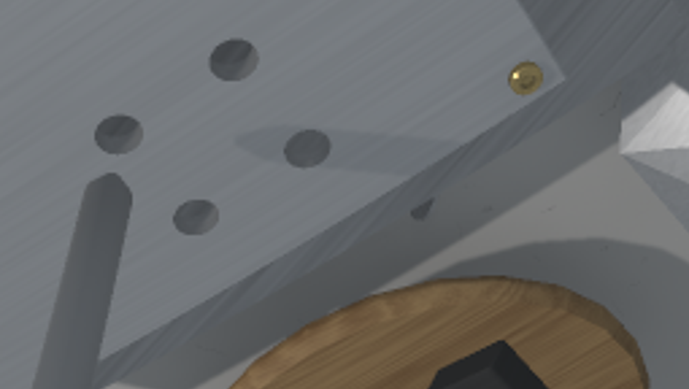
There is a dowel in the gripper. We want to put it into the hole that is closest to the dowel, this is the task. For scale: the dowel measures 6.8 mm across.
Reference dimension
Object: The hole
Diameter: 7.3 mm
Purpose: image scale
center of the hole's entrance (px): (118, 135)
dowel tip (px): (112, 179)
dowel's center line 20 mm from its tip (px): (90, 270)
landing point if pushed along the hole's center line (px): (105, 126)
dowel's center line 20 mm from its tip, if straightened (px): (123, 274)
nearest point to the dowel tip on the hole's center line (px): (126, 188)
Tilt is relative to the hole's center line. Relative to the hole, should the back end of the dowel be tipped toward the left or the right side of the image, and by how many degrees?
Toward the right side, 12 degrees
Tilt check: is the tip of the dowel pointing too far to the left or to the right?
right
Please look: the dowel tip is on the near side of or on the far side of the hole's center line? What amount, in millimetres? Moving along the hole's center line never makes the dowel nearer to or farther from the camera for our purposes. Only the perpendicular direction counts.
near side, 2 mm
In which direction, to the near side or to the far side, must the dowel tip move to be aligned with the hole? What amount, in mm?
far side, 2 mm
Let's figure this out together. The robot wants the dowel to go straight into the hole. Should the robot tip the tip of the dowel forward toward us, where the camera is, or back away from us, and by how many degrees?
Forward toward us, 3 degrees.
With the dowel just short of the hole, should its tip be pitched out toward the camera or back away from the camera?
Out toward the camera
